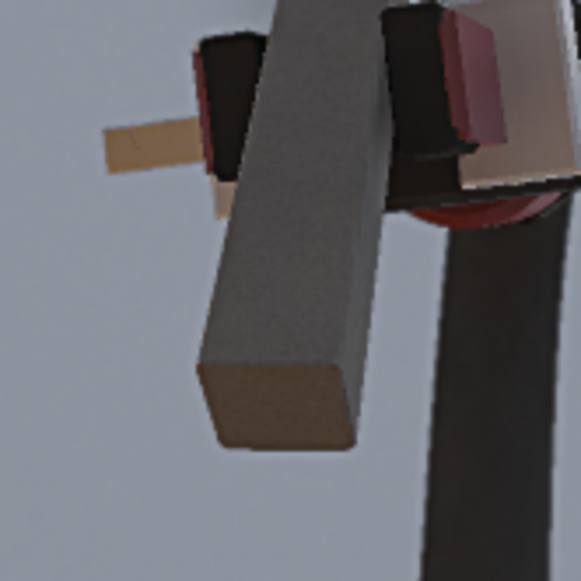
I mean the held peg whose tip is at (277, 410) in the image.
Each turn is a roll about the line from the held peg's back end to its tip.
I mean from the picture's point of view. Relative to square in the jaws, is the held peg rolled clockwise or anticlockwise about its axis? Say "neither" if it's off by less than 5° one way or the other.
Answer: Clockwise

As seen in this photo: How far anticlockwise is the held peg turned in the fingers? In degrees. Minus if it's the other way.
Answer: -8.7

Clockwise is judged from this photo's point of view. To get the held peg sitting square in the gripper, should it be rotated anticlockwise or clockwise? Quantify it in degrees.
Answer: Anticlockwise, 8.7°
